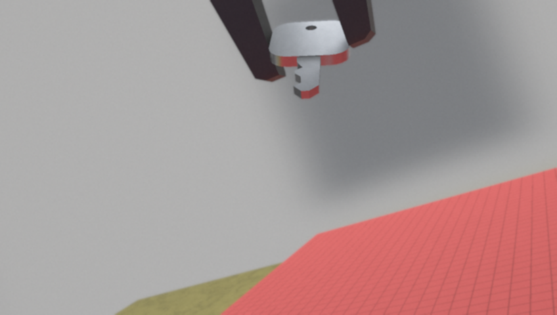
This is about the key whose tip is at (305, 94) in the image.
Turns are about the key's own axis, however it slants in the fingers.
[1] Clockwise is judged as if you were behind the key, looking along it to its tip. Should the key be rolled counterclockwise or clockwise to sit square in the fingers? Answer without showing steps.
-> Clockwise

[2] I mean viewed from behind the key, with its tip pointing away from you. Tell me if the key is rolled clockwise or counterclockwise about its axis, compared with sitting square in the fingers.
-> Counterclockwise

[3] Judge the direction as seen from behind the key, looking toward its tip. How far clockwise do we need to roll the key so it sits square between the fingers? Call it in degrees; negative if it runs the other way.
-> +22

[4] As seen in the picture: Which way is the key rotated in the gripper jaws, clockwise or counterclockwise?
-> Clockwise
